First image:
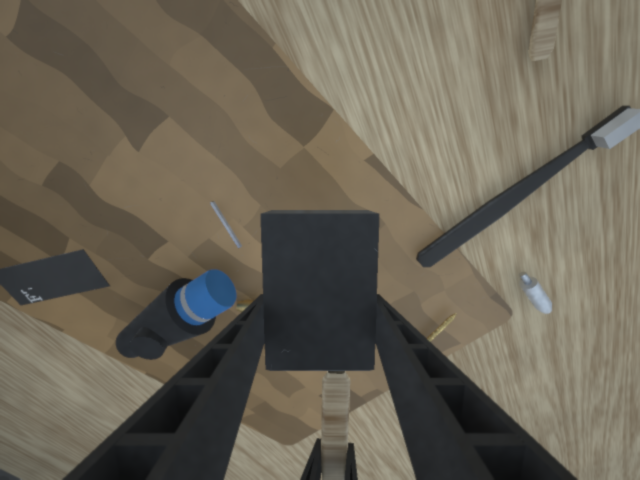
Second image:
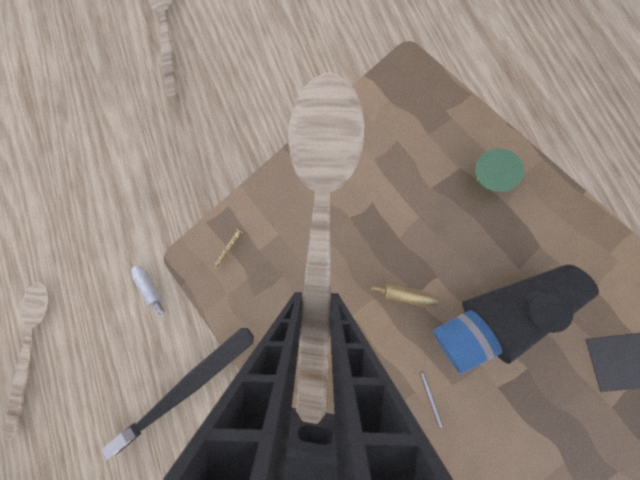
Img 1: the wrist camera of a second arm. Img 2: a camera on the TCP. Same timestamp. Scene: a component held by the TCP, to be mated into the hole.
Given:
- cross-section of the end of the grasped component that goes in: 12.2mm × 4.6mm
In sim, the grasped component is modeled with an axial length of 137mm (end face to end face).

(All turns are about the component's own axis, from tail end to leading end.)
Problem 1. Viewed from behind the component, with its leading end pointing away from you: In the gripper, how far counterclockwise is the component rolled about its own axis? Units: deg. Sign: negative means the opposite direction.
-9

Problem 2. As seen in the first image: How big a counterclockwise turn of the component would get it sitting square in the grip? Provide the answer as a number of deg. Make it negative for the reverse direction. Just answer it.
-9

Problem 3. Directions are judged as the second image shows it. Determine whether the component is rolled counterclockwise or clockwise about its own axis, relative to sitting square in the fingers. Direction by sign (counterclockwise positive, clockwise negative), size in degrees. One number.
-9

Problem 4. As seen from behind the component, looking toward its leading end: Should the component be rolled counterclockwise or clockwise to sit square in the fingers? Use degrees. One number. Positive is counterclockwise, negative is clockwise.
9
